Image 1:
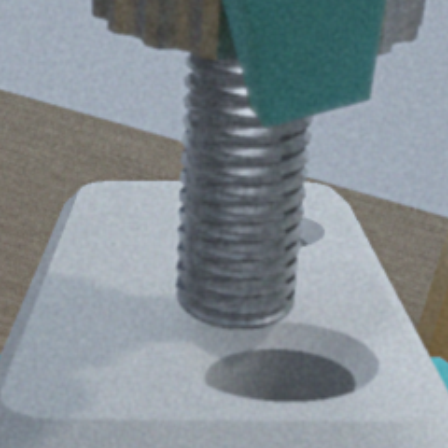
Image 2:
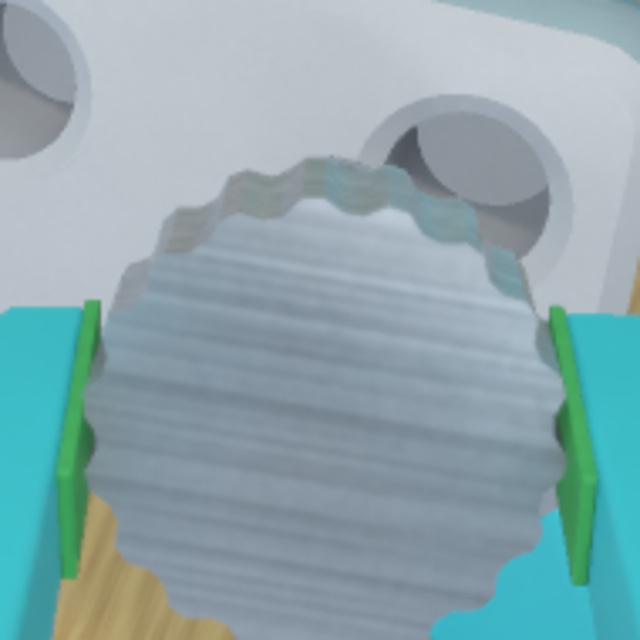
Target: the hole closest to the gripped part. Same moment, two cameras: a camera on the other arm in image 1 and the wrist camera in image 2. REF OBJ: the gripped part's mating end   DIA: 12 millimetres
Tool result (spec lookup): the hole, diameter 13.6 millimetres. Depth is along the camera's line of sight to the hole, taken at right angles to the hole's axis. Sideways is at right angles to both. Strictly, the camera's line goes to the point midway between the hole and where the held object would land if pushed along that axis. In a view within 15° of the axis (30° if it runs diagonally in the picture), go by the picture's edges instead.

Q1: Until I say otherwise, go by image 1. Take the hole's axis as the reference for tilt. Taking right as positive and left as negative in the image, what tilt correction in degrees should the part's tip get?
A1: 3°

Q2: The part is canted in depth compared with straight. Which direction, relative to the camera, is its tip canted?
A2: Away from the camera

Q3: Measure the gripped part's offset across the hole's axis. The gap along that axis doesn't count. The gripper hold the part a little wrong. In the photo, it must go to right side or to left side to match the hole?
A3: Right side

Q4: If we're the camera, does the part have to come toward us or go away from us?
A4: toward us

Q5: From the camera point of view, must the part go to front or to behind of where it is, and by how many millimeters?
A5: To front, 9 mm
